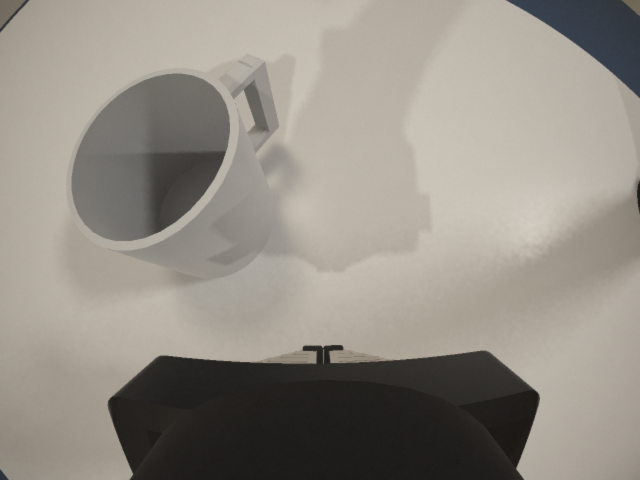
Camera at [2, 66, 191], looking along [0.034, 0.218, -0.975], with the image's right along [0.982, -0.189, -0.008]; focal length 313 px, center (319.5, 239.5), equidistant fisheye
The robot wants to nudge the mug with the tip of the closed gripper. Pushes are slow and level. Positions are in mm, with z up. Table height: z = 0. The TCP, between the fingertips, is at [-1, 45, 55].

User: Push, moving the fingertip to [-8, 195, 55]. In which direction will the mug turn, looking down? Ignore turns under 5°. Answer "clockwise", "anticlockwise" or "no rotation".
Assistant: anticlockwise
